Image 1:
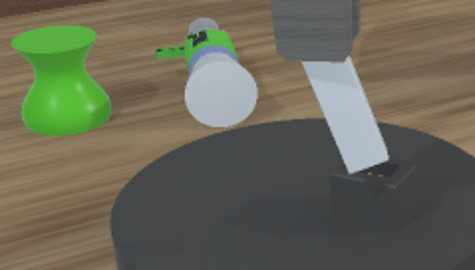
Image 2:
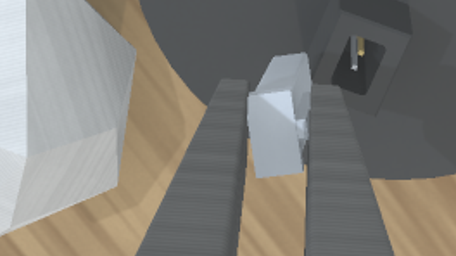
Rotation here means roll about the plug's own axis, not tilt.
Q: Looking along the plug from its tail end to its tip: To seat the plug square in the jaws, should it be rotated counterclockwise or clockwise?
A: Clockwise
